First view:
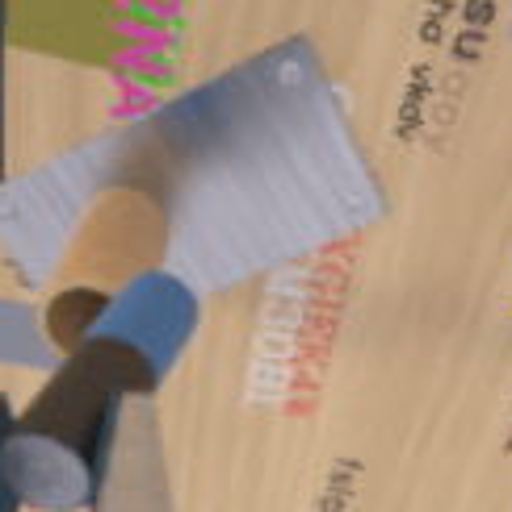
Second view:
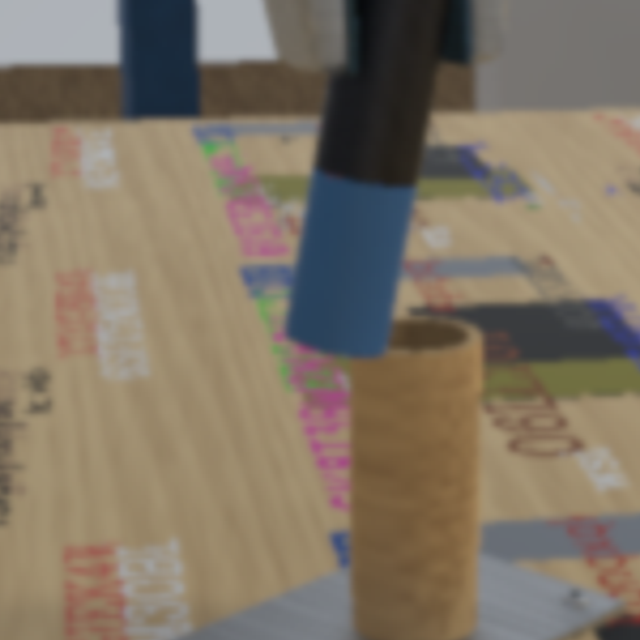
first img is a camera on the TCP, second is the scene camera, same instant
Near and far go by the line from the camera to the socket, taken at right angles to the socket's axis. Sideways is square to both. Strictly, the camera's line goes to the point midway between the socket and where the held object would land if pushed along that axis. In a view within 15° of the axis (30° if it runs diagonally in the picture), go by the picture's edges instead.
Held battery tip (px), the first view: [161, 306]
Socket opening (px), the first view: [88, 325]
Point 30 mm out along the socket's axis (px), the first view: [52, 418]
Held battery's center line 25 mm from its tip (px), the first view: [110, 378]
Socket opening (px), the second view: [415, 334]
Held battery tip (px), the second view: [334, 344]
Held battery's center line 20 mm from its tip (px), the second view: [360, 201]
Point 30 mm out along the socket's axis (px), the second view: [415, 122]
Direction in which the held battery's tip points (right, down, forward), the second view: [-0.19, 0.94, 0.27]
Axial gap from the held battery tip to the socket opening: 1 mm
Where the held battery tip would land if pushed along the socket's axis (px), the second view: [334, 354]
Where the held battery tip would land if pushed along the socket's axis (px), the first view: [162, 302]
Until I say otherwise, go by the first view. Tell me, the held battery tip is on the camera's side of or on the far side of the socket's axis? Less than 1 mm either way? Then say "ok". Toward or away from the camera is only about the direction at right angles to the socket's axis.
Camera's side
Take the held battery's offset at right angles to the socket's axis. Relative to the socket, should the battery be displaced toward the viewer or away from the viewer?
Away from the viewer
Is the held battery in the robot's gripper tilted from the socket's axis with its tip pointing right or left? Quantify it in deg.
10 degrees right
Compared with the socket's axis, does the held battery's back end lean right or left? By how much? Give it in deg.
10 degrees left
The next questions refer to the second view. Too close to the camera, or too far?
Too close.
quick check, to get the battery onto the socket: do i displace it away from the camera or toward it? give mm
away from the camera, 9 mm
